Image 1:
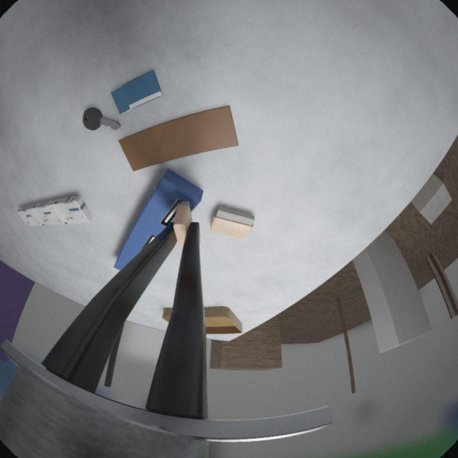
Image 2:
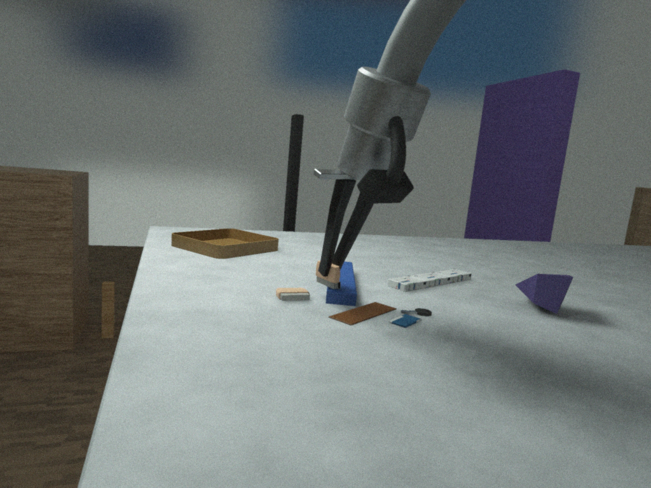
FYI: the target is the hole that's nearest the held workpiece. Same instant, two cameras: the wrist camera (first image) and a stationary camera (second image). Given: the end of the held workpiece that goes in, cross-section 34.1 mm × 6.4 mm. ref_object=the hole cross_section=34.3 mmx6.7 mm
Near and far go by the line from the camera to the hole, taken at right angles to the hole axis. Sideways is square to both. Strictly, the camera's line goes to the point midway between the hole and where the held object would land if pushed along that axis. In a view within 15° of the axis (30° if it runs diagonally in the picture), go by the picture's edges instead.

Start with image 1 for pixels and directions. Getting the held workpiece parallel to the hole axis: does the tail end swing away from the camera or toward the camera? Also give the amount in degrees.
away, 2°

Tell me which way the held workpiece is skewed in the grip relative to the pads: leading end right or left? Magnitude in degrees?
0°

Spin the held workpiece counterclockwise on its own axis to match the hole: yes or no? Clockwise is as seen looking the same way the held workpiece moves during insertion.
no
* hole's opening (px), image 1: (171, 214)
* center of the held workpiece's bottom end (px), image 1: (188, 217)
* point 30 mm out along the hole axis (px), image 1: (162, 240)
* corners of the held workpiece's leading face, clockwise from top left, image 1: (181, 201), (189, 201), (194, 231), (187, 231)
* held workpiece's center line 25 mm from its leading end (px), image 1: (183, 239)
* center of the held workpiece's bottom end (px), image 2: (326, 285)
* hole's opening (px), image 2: (337, 285)
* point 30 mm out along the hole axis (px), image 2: (339, 261)
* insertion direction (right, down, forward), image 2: [-0.09, 0.98, 0.17]
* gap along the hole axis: 0.5 mm
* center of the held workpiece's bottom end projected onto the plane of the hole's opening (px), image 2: (326, 285)
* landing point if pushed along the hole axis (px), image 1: (188, 217)
